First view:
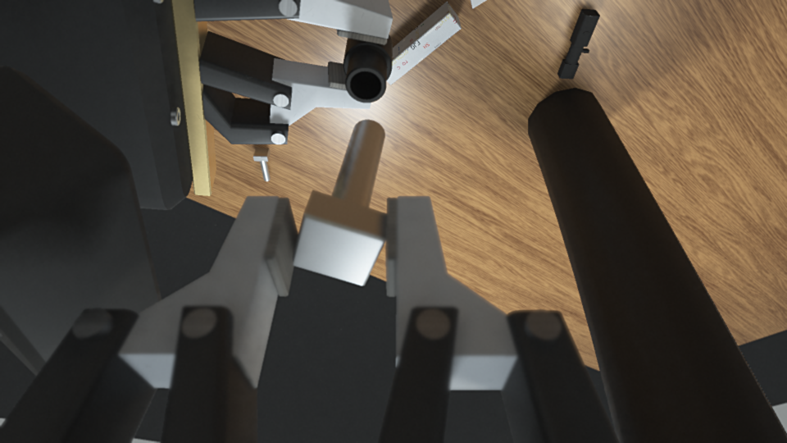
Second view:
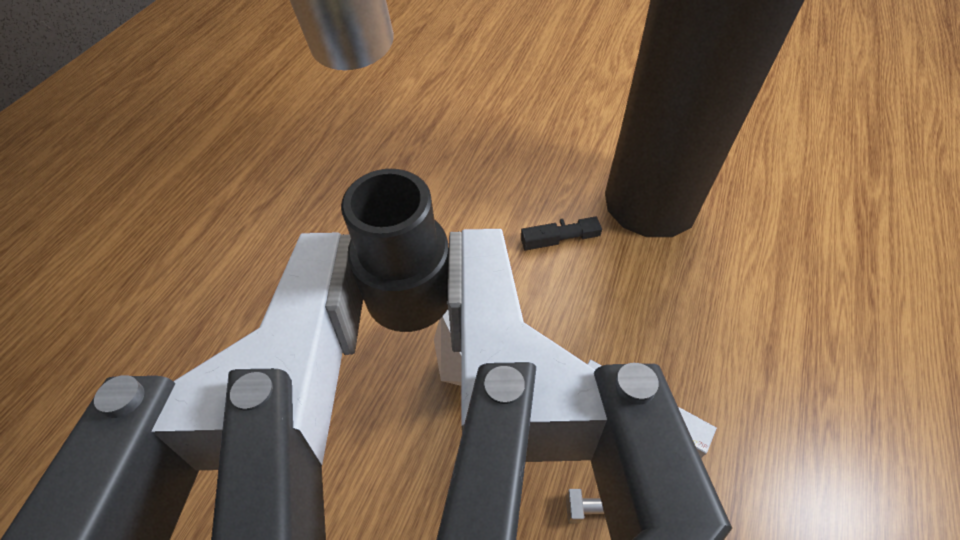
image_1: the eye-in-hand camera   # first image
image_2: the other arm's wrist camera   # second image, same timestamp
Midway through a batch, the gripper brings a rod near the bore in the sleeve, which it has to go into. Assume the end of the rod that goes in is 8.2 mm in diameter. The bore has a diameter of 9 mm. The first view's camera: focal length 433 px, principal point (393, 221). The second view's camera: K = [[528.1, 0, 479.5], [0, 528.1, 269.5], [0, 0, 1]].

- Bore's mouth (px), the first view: (365, 85)
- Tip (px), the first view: (369, 133)
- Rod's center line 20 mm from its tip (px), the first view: (355, 184)
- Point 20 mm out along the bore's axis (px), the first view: (361, 128)
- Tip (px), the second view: (351, 39)
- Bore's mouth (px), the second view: (385, 199)
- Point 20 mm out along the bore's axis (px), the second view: (351, 64)
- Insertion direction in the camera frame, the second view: [0.02, 0.54, 0.84]
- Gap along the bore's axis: 21.4 mm
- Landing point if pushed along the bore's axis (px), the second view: (387, 187)
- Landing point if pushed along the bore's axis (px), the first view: (372, 87)
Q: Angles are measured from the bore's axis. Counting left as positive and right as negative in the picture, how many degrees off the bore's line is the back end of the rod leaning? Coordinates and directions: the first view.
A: 6.4°
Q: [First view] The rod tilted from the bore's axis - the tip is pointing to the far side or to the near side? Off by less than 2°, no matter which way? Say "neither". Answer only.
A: Far side
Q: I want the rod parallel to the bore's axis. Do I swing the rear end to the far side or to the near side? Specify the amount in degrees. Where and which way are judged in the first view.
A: 2.7° to the far side
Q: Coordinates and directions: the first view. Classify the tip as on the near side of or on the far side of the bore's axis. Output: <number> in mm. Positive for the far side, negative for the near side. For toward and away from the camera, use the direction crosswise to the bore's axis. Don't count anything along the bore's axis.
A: 0.4
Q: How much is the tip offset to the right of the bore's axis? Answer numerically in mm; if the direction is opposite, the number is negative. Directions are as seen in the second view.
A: 0.6
